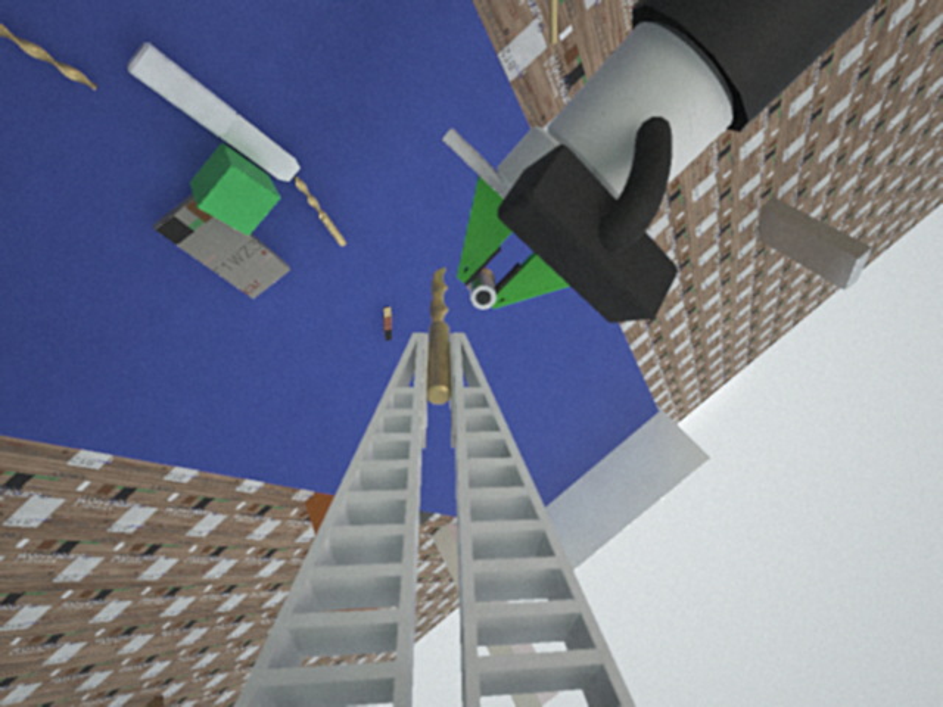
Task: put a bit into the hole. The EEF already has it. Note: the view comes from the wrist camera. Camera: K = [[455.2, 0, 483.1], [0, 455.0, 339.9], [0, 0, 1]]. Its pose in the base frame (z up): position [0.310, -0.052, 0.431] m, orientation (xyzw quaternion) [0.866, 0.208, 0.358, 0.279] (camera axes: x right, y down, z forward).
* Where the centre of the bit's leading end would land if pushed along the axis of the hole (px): [439, 270]
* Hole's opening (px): [483, 297]
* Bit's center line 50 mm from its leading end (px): [439, 330]
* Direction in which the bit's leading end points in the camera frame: [-0.08, -0.56, 0.83]
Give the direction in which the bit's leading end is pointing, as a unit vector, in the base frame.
[0.47, 0.10, -0.88]
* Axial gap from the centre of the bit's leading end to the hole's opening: 3 mm
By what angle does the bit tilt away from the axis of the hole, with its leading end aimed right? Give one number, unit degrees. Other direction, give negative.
-1
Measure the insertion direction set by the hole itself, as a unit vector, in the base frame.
[0.55, 0.00, -0.83]
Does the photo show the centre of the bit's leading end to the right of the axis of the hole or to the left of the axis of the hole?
Left
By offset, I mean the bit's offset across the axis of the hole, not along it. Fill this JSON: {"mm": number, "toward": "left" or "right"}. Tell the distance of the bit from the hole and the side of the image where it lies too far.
{"mm": 21, "toward": "left"}
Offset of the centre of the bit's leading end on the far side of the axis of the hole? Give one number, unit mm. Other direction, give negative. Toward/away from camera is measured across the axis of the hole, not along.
-15
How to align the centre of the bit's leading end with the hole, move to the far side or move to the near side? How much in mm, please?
Far side, 15 mm
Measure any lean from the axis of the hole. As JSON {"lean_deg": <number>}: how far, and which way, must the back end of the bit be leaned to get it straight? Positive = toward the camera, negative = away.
{"lean_deg": 8}
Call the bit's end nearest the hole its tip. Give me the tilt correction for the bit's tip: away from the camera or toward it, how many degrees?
Away from the camera, 8°
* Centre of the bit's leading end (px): [439, 272]
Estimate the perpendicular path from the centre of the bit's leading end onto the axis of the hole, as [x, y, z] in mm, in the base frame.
[21.0, 0.1, 13.9]
